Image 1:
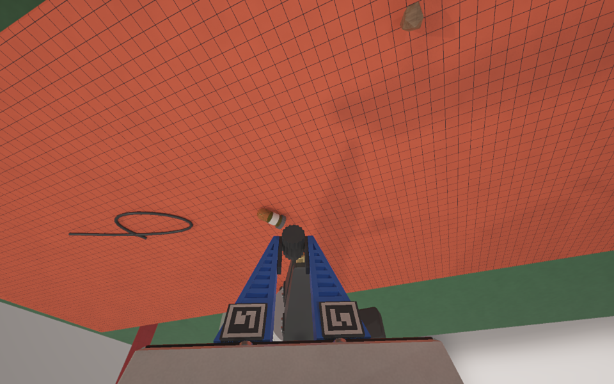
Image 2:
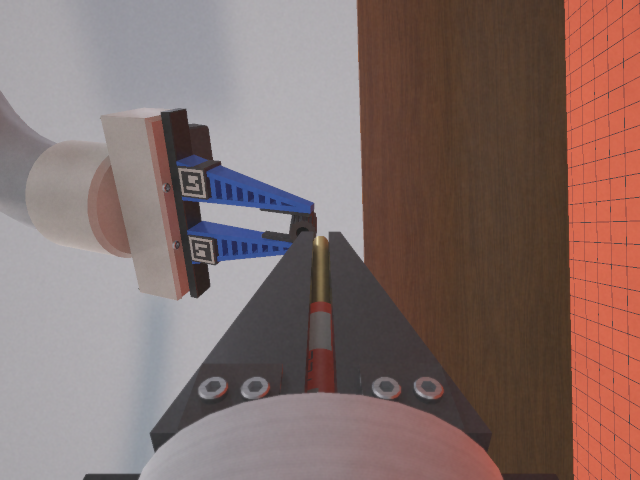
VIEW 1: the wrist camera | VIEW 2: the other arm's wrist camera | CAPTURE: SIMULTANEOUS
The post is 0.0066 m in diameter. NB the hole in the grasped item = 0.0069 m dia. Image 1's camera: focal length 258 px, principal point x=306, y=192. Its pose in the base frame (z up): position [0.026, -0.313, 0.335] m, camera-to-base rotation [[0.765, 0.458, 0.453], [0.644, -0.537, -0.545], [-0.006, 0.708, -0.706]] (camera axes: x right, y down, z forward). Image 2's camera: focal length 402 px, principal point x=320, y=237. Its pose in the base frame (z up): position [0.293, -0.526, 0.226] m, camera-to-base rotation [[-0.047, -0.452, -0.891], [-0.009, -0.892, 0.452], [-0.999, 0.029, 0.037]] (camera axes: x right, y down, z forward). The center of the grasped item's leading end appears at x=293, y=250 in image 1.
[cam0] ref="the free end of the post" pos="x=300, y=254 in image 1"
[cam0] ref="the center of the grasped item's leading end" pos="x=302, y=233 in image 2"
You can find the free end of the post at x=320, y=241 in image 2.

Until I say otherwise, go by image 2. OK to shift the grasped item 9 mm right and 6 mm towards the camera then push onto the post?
Yes. It's already straight, so go ahead.
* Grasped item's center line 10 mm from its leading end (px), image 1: x=293, y=242
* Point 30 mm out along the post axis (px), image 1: x=301, y=231
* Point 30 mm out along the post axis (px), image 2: x=321, y=216
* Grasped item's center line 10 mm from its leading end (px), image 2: x=303, y=225
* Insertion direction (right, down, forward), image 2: [0.00, 0.43, -0.90]
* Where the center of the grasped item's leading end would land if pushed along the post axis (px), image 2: x=300, y=252
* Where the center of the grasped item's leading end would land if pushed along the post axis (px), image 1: x=293, y=266
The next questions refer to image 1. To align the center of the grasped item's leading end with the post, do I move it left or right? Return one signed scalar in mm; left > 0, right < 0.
-5
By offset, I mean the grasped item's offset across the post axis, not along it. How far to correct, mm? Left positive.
-5 mm
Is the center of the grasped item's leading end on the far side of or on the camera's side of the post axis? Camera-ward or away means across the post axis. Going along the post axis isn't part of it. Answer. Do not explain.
Camera's side
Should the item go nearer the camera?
No
